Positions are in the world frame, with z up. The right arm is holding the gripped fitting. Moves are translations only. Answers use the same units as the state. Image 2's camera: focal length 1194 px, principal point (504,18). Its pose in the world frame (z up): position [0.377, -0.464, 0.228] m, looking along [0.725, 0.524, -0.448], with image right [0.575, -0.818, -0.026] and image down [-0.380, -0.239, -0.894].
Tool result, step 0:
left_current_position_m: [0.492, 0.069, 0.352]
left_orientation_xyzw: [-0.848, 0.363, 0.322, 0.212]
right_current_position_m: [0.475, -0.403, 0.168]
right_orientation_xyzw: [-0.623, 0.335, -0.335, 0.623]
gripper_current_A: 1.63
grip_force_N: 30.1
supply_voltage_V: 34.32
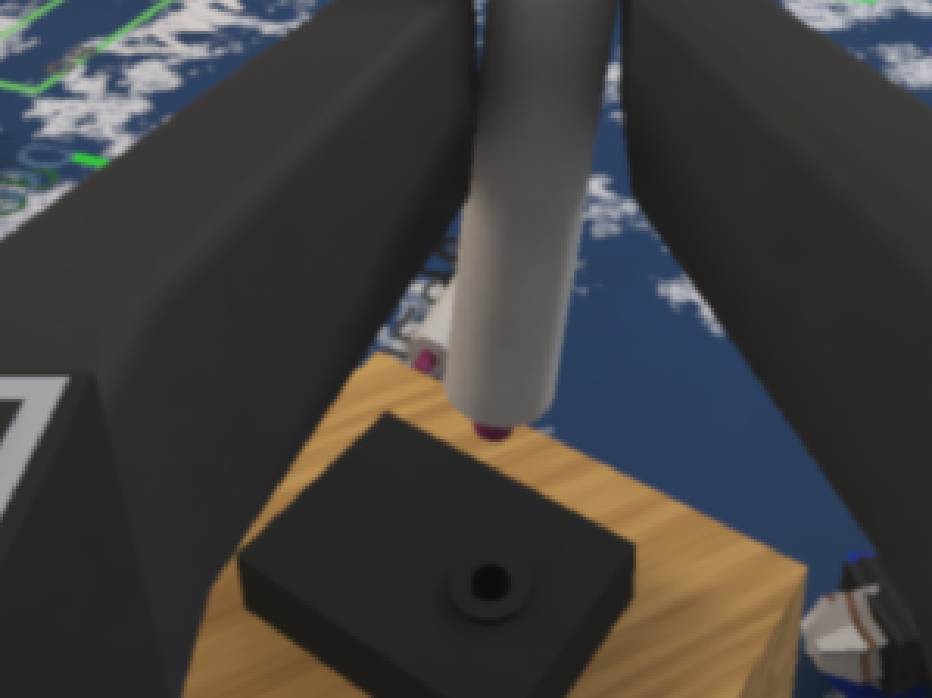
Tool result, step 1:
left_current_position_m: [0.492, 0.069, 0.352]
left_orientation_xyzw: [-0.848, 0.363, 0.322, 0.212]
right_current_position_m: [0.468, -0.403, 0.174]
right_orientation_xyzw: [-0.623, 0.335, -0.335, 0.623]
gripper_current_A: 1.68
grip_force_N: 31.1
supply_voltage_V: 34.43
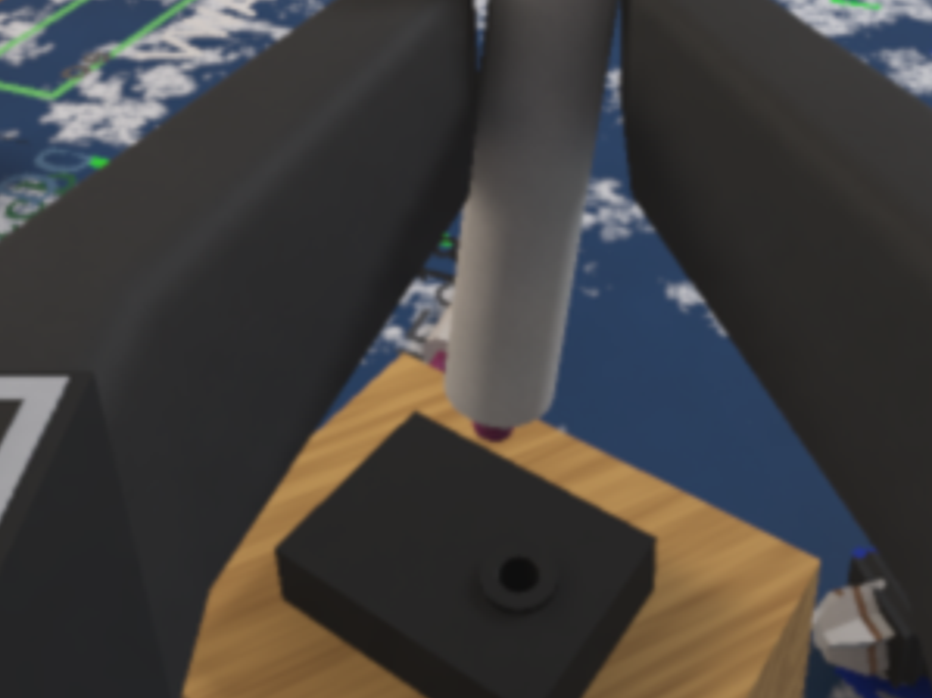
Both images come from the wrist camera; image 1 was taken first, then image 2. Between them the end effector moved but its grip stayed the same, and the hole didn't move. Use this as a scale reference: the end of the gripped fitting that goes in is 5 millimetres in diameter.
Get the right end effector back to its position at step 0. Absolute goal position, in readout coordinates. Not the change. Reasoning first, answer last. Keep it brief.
Now at [0.468, -0.403, 0.174]
Move by [0.007, 0.000, -0.006]
x: 0.468 + 0.007 = 0.475
y: -0.403 + 0.000 = -0.403
z: 0.174 - 0.006 = 0.168
=> [0.475, -0.403, 0.168]
